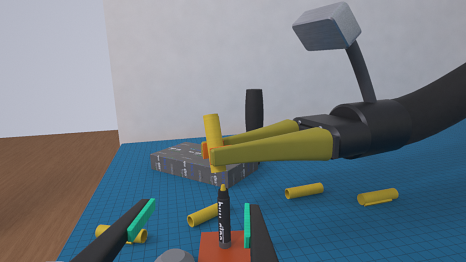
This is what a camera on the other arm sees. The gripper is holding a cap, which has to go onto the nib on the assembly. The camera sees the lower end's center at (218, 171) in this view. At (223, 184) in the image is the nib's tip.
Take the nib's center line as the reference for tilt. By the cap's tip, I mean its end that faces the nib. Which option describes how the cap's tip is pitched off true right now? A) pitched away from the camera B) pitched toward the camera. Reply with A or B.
B
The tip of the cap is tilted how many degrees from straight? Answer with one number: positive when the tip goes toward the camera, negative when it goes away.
+16°
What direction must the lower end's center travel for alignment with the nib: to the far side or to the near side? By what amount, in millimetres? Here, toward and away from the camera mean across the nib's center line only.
Can't tell exactly from this view: probably between 7 mm to the near side and 4 mm to the far side. A closer look or another angle would help.
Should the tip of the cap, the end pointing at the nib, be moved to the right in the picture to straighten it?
No
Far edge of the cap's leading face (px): (219, 171)
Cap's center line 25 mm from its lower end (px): (214, 145)
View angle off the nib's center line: 66°
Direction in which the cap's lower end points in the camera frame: [0.15, 0.99, -0.05]
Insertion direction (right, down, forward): [0.03, 0.97, 0.23]
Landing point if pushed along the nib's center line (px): (219, 185)
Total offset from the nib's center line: 4 mm
